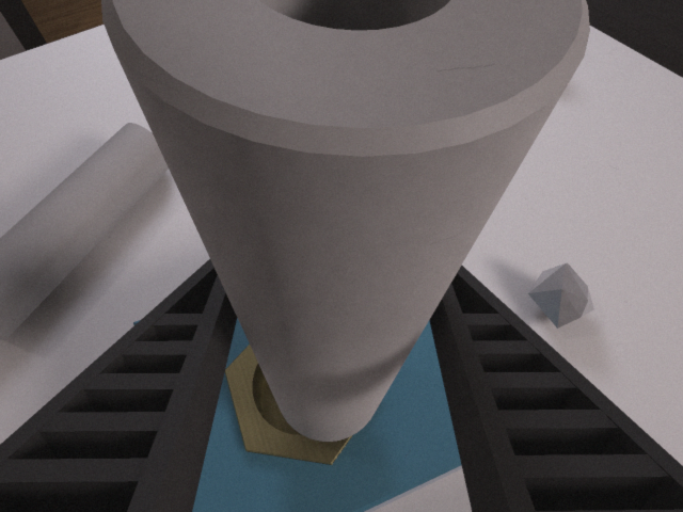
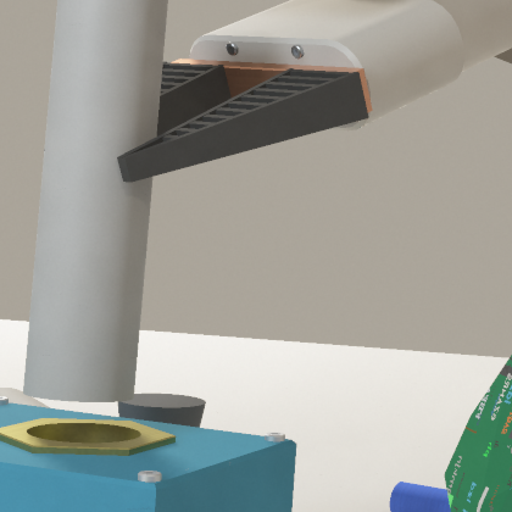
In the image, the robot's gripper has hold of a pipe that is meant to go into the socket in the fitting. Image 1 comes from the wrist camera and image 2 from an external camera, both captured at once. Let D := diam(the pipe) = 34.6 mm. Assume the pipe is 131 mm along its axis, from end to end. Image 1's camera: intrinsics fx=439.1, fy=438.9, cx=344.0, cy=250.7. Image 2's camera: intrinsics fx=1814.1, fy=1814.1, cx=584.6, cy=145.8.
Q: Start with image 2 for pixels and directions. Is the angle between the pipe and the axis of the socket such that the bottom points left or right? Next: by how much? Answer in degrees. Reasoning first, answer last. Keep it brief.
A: Bottom at [78, 395]
50 mm back along its center line: [92, 240]
If it were straight, that would be at [89, 240]
The difference has a component of 2.6 px right
At about 3.21 px/mm, that's 2.6 / 3.21 = 0.8 mm
Its back end leans asin(0.8 / 50) = 1° that way, so its bottom points left
=> Left, 1 degree
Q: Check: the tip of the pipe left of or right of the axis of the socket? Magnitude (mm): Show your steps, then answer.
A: Bottom at [78, 395], socket at [84, 432]
Gap along the axis ≈ 10.2 mm
Pushed straight in, it lands at [76, 426]
Its miss has a component of 8.1 px left
Scale that way ≈ 3.24 px/mm
Offset = 8.1 / 3.24 = 2.5 mm
=> Left, 2.5 mm
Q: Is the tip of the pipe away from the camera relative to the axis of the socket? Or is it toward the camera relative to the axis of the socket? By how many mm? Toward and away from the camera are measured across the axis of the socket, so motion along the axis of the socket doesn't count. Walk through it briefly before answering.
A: Image 2: bottom at [78, 395], socket at [84, 432]
Image 1: bottom at [328, 384], socket at [302, 381]
Let g be the gap along the axis, d the offset away from image 2's camera, and s the offset to the right in image 2
s ≈ -2.5 mm
In image 2 it looks 11.8 mm out along the axis: 0.98 g + 0.18 d = 11.8
In image 1 it looks -3.1 mm out along the axis: 0.27 g - 0.75 d - 0.6 s = -3.1
Solving: g = 10.2 mm, d = 9.8 mm
=> Away, 9.8 mm
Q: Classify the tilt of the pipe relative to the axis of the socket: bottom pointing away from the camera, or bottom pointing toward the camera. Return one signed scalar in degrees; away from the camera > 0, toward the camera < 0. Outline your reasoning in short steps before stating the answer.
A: If it were straight, the pipe would be seen about 81° from end-on
It's seen about 83° from end-on
Its back end leans 83 - 81 = 2° away from the camera, so its bottom points toward the camera
=> -2
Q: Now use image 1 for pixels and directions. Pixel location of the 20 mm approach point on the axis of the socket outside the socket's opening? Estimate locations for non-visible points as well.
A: [298, 364]
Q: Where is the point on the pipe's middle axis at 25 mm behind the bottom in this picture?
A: [329, 364]
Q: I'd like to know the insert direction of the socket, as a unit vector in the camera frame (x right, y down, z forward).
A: [-0.02, 0.53, 0.85]
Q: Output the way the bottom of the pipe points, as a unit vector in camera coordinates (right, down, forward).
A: [-0.04, 0.49, 0.87]
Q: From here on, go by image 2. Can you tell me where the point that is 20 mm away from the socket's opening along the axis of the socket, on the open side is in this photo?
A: [88, 369]
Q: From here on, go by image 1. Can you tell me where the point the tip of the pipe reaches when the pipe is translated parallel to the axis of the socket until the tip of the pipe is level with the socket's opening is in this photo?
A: [328, 392]
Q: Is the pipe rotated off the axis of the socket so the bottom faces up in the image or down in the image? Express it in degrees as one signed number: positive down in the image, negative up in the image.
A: -2
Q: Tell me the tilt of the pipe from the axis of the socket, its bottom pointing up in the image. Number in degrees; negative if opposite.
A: +2
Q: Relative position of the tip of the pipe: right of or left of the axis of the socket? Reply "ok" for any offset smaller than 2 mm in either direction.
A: Right
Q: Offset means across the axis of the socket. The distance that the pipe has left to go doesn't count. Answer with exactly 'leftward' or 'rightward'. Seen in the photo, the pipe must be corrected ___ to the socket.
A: leftward
